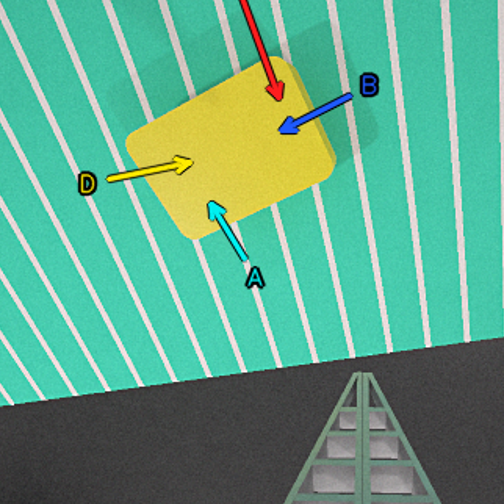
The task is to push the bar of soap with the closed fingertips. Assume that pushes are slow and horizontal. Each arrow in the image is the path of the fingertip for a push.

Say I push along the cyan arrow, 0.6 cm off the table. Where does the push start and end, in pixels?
From (244, 258) to (211, 204)

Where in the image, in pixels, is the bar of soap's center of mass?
(238, 153)

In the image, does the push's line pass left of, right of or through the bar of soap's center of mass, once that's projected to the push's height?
Left of it

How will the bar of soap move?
It slides, and turns clockwise by about 15° (seen from above).
